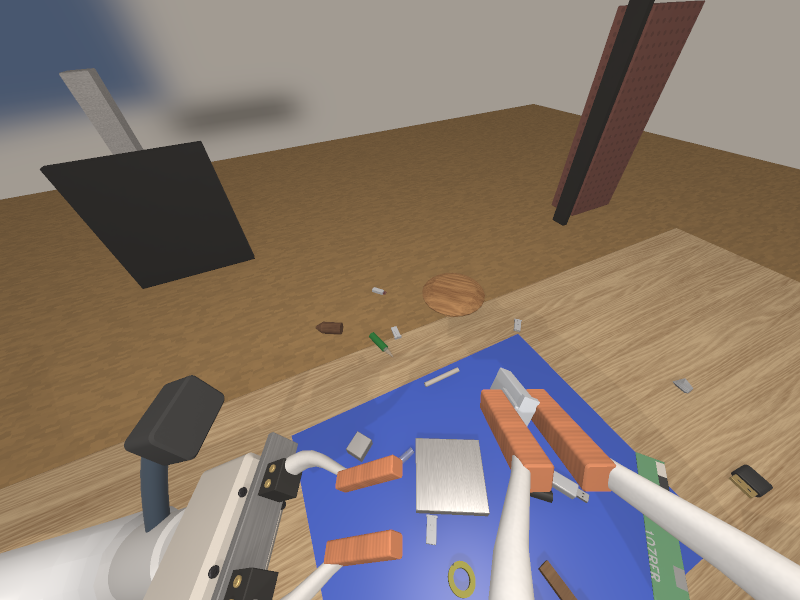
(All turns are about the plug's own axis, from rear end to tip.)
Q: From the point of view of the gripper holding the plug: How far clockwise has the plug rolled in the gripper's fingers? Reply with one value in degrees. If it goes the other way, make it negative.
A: 22
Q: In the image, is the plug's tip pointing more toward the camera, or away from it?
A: away
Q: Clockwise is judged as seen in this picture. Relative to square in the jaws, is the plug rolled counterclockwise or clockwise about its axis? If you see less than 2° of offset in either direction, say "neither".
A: clockwise
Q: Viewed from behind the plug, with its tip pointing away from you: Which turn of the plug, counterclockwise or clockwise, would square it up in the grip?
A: counterclockwise
